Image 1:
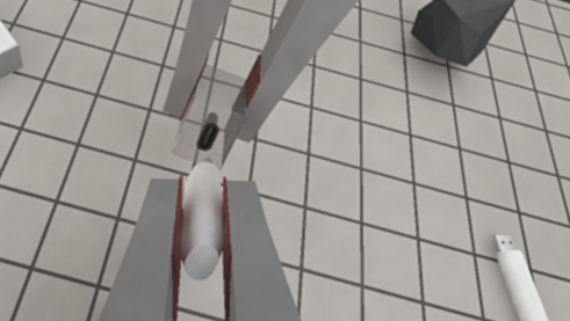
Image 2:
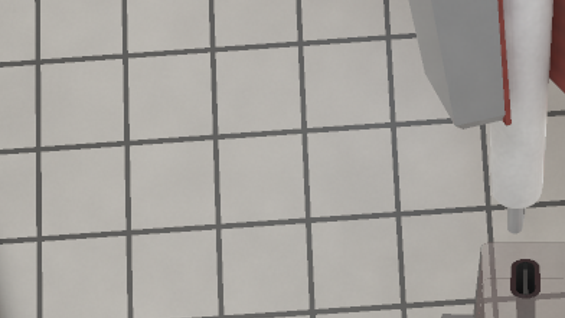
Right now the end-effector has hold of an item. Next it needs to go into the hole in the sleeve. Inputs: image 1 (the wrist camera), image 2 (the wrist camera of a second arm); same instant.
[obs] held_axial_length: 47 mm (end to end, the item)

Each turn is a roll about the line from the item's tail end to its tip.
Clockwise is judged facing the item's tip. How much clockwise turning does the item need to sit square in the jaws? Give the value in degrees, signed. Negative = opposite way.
28.6
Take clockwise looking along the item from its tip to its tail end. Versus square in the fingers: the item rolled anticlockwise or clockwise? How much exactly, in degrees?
anticlockwise, 28.6 deg
